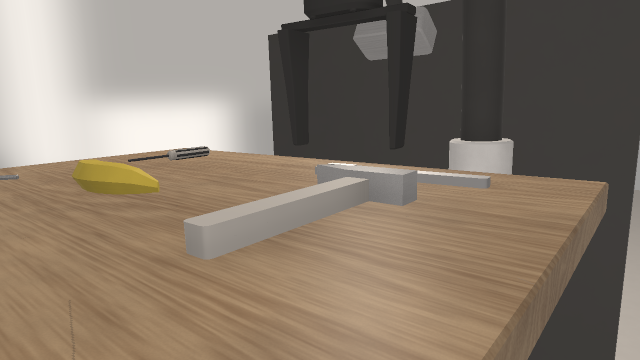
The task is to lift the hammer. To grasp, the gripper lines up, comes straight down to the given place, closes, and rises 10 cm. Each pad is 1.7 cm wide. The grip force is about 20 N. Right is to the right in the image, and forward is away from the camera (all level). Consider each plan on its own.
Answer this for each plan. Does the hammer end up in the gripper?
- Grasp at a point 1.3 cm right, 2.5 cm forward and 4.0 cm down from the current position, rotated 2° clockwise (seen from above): No.
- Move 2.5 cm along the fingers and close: No.
